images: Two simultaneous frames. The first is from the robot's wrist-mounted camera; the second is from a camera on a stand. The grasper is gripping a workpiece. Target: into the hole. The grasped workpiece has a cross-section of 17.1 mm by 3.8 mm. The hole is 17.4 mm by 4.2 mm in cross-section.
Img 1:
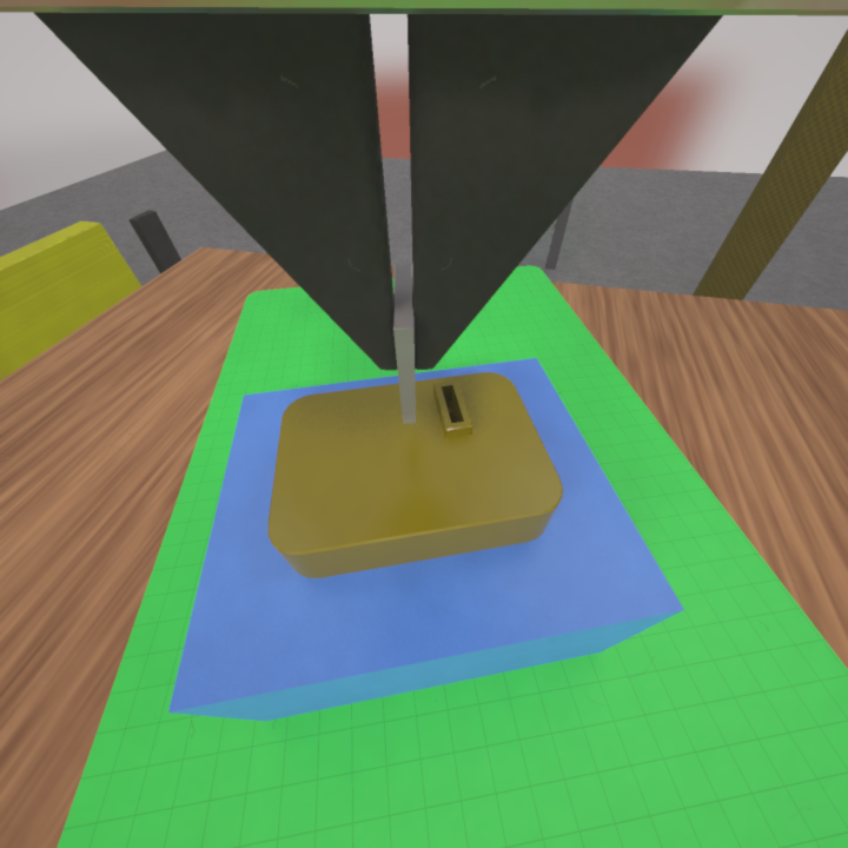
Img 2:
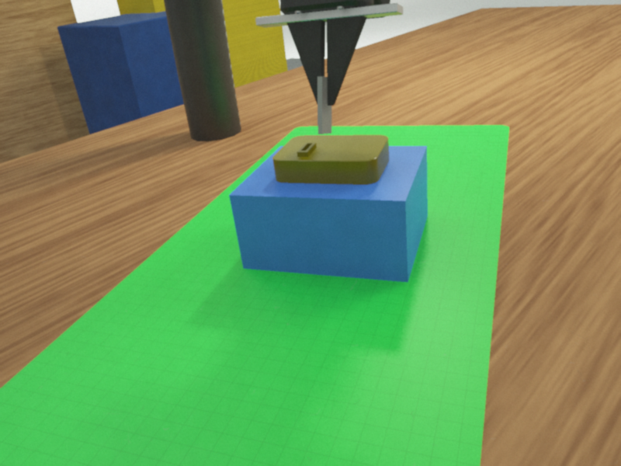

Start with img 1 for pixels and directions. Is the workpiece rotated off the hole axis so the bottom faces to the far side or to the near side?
Far side
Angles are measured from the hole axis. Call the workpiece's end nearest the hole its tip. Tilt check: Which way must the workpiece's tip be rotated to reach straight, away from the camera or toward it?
The tip must be rotated 16° toward the camera.
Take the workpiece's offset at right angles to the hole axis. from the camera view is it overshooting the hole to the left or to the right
to the left
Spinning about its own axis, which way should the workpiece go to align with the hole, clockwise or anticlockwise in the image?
It should go anticlockwise.
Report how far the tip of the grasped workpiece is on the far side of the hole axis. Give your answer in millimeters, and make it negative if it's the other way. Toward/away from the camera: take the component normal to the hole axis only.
-6.6
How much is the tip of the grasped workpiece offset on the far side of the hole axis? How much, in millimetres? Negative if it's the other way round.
-6.6
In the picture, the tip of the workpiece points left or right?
left
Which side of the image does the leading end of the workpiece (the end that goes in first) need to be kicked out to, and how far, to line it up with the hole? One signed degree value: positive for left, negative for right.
-2°
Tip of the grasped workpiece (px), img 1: [409, 398]
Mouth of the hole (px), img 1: [452, 403]
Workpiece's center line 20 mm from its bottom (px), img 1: [407, 360]
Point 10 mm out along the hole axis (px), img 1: [453, 381]
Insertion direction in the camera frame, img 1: [0.02, 0.66, 0.75]
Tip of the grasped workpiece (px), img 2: [324, 133]
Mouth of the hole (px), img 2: [306, 146]
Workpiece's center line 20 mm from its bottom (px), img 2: [324, 107]
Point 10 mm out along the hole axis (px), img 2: [305, 134]
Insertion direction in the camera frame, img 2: [0.11, 0.88, 0.46]
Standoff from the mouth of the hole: 9.2 mm
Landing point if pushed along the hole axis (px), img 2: [325, 145]
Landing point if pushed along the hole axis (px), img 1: [410, 418]
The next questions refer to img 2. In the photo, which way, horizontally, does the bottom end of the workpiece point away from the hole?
Left
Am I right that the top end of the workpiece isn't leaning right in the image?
No
